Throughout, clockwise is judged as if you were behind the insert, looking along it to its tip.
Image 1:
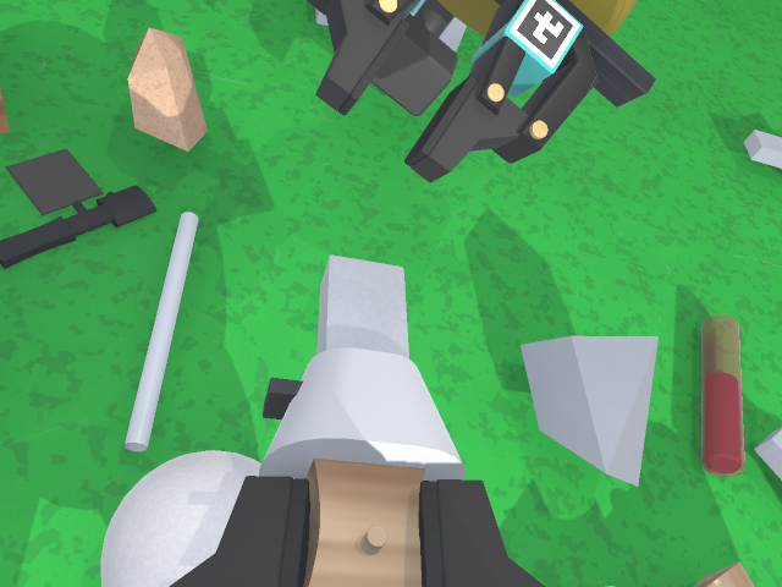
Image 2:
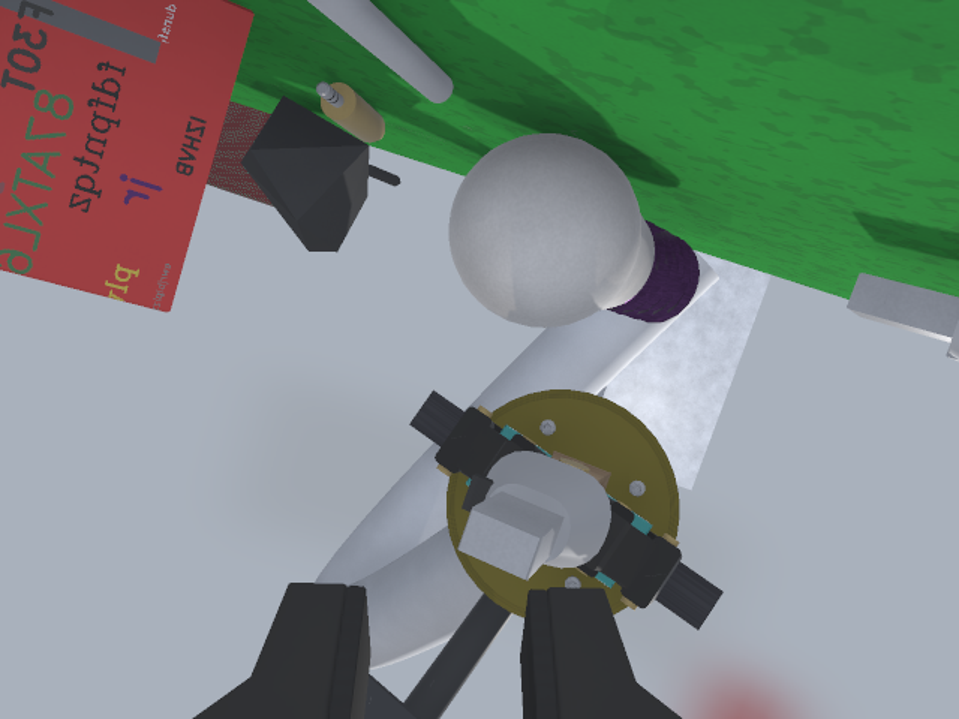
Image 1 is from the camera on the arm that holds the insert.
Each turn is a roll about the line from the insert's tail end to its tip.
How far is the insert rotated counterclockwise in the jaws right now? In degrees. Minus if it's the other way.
-14

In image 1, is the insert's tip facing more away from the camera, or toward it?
away

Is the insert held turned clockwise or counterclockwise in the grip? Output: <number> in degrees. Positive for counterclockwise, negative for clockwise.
-14
